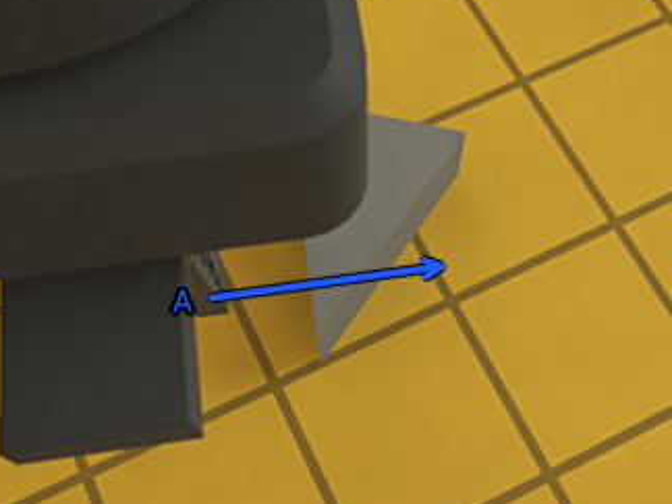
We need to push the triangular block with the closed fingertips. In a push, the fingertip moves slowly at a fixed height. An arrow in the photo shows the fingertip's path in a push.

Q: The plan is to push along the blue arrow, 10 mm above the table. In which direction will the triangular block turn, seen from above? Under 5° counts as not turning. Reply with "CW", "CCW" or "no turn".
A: CCW

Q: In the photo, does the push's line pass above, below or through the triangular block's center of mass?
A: Below it

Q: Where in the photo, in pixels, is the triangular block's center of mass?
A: (357, 203)
